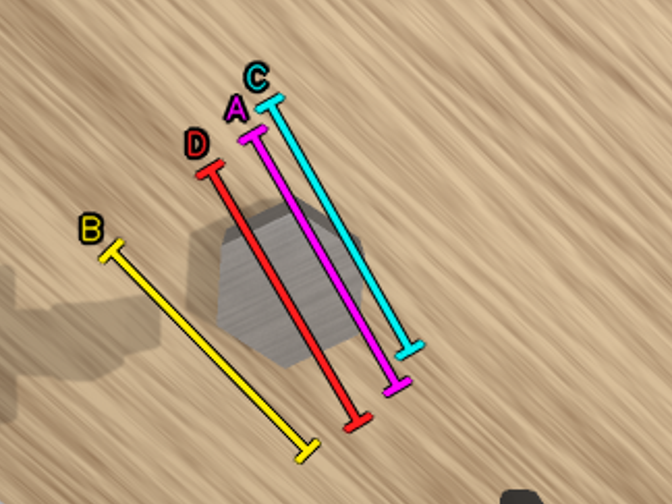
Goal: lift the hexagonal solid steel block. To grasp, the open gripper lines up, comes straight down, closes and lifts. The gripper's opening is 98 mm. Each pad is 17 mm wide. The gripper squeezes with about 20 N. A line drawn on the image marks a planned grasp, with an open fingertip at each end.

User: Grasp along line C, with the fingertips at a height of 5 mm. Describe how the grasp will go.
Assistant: It slips out as the fingers close.
